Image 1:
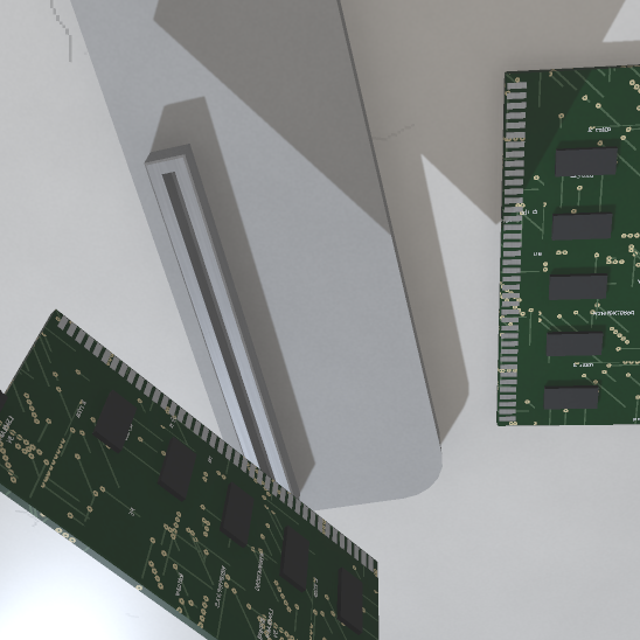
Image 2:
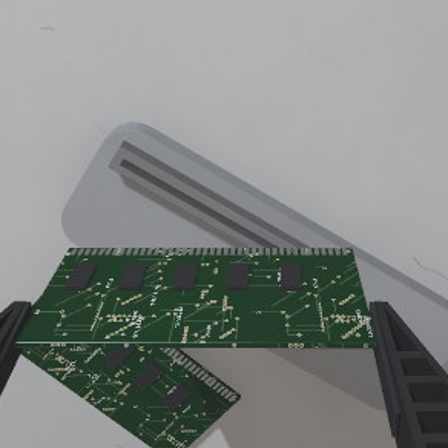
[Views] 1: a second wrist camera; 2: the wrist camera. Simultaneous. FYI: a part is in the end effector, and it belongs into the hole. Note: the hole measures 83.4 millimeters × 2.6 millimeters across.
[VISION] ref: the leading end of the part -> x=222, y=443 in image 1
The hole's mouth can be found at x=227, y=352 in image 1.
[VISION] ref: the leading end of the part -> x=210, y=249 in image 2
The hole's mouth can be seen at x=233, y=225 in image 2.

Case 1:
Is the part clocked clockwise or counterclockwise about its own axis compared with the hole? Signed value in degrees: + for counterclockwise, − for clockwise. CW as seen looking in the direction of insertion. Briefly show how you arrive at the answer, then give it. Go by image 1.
Across its leading end, its midline runs from x=61, y=317 to x=368, y=557
Matched to the hole, that would run from x=161, y=266 to x=274, y=592
So it's rolled about 33° counterclockwise
Answer: 33
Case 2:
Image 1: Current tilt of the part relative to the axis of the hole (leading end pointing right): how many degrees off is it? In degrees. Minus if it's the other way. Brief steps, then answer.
Leading end at x=222, y=443
30 mm back along its center line: x=197, y=562
If it were straight, that would be at x=197, y=562
The difference has a component of 0.0 px left
At about 6.15 px/mm, that's 0.0 / 6.15 = 0.0 mm
Its tail end leans asin(0.0 / 30) = 0° that way
Answer: 0
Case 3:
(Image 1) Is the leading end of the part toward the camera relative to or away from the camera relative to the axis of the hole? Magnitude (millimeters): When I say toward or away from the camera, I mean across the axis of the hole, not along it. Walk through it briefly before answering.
Image 1: leading end at x=222, y=443, hole at x=227, y=352
Image 2: leading end at x=210, y=249, hole at x=233, y=225
Let g be the gap along the axis, d the offset away from image 1's camera, and s the offset to the right in image 1
s ≈ 3.1 mm
In image 1 it looks 16.9 mm out along the axis: 0.57 g + 0.82 d - 0.01 s = 16.9
In image 2 it looks 7.5 mm out along the axis: 0.48 g - 0.7 d + 0.53 s = 7.5
Solving: g = 21.0 mm, d = 6.0 mm
Answer: 6.0 mm away
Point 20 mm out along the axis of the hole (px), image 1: x=213, y=411
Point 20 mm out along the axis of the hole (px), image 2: x=230, y=258
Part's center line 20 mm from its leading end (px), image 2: x=203, y=290
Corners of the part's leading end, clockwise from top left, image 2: x=75, y=247, x=345, y=247, x=345, y=252, x=76, y=252
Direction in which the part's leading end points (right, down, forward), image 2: [0.02, -0.27, 0.96]
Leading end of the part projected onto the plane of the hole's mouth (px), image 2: x=215, y=215
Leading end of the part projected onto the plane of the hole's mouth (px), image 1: x=236, y=379
